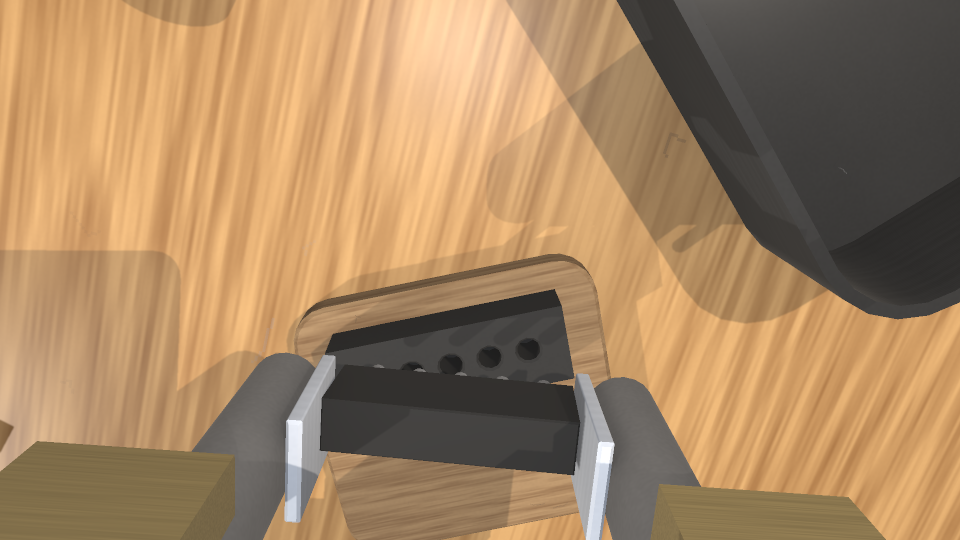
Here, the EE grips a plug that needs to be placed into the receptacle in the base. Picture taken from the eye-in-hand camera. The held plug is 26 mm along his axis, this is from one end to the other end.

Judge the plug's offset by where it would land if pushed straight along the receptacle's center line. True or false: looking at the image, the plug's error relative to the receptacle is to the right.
True

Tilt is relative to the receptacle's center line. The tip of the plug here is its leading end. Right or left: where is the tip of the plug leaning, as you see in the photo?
right

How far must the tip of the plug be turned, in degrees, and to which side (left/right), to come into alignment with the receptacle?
5 degrees, left

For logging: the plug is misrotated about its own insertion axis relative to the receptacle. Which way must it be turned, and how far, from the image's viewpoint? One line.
counterclockwise 16 degrees

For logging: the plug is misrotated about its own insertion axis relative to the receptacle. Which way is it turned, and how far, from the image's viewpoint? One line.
clockwise 16 degrees

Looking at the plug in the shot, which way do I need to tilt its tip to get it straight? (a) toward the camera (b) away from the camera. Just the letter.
a
